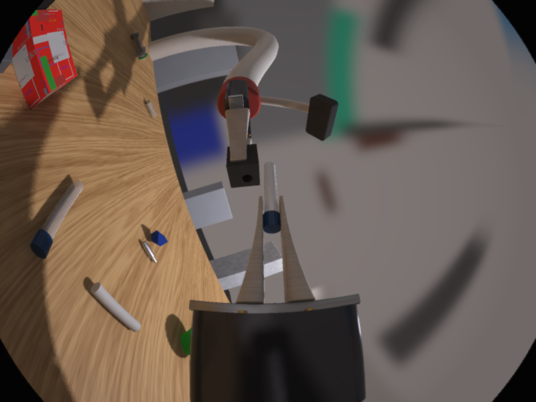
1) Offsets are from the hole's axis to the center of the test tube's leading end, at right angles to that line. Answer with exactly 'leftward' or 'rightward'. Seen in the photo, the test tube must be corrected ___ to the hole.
leftward
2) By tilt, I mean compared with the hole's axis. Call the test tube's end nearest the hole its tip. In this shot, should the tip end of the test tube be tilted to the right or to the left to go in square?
It should be tilted to the left.
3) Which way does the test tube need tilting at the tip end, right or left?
Left
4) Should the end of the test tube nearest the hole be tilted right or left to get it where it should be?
left
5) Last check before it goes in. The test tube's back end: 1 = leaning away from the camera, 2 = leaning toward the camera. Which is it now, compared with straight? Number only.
2
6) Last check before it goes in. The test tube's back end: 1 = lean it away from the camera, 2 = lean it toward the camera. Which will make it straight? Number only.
1
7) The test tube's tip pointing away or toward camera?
away
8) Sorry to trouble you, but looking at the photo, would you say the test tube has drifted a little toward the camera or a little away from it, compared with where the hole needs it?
toward
